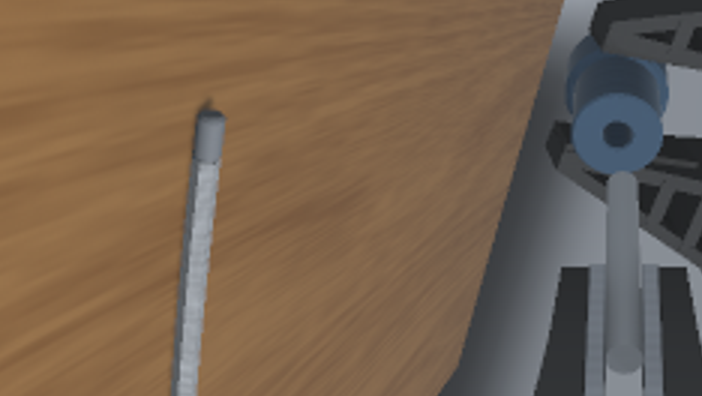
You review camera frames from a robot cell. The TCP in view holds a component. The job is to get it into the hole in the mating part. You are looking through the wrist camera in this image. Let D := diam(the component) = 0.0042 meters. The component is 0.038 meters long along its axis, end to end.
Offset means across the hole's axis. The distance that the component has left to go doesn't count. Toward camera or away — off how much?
4 mm toward the camera.
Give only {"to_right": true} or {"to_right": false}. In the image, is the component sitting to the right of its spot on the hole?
{"to_right": true}
